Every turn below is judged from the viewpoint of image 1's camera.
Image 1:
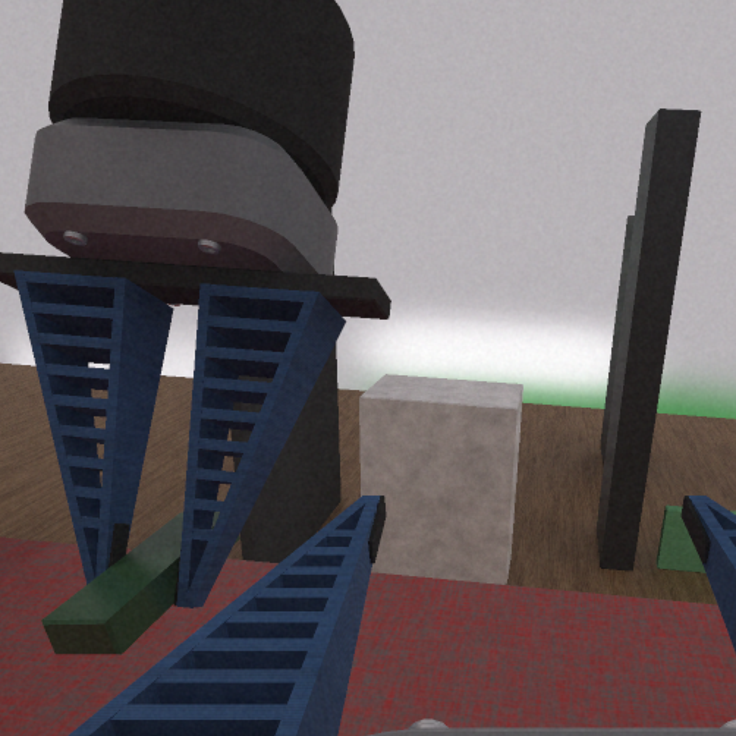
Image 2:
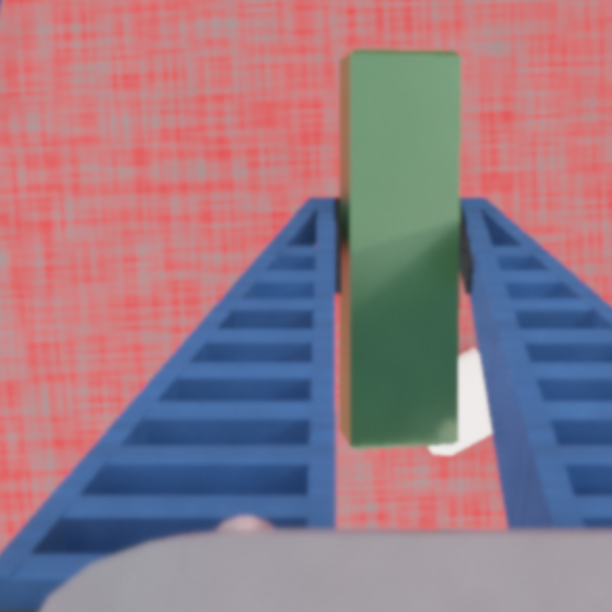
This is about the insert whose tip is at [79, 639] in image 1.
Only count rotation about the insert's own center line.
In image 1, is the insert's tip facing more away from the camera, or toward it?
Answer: toward
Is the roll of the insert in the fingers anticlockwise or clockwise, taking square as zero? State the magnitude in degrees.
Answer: anticlockwise, 8.9°
